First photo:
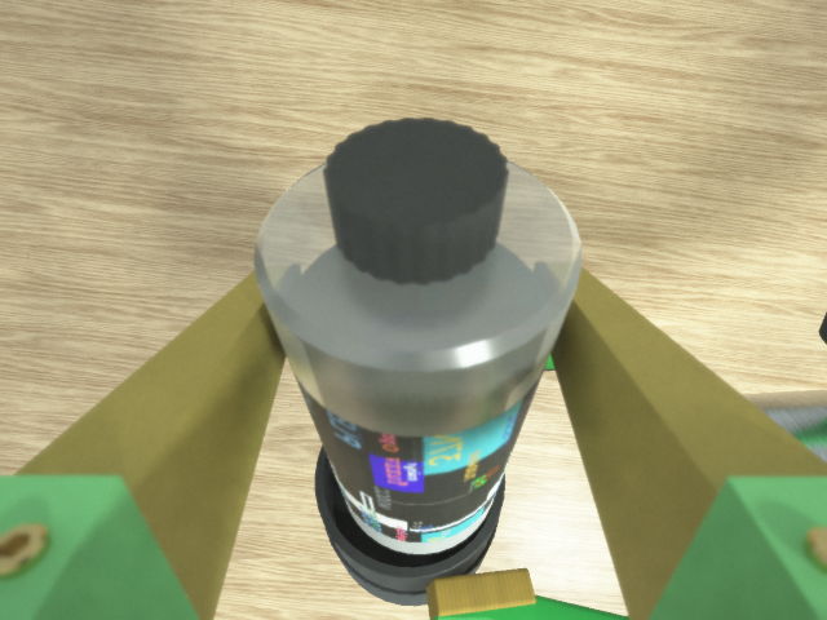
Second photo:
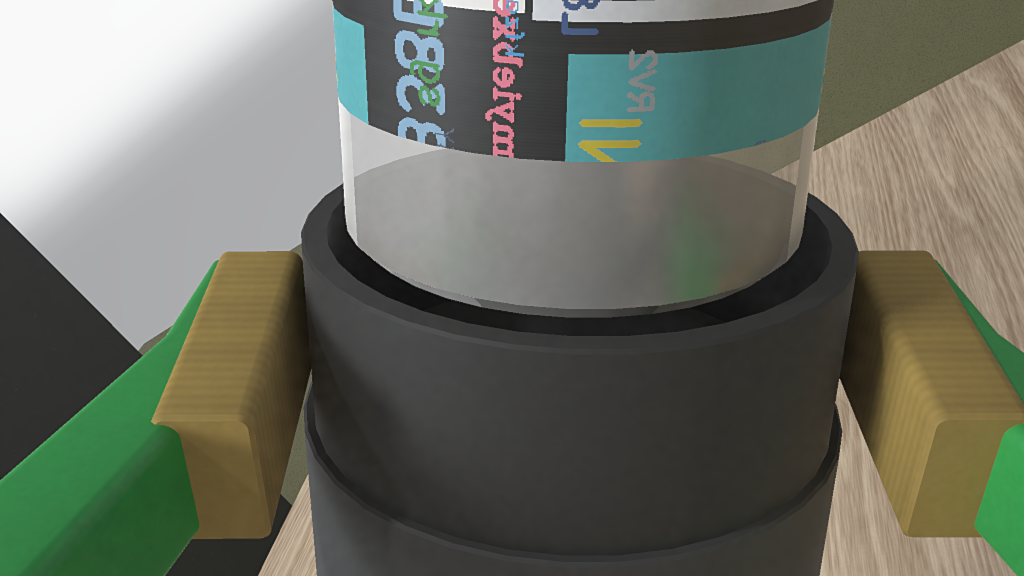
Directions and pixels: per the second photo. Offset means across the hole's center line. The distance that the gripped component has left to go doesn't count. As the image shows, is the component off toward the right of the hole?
No
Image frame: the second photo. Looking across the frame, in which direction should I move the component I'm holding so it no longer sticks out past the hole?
To the right.
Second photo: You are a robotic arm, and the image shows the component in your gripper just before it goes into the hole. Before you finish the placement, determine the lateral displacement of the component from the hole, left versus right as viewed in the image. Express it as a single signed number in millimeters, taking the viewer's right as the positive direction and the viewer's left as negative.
-0.7 mm
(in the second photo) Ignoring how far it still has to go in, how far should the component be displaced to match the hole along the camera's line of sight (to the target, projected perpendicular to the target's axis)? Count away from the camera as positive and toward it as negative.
+3.3 mm
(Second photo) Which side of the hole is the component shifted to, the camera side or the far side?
The camera side, 3.3 mm.
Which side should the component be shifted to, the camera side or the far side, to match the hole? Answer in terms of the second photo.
The far side, 3.3 mm.
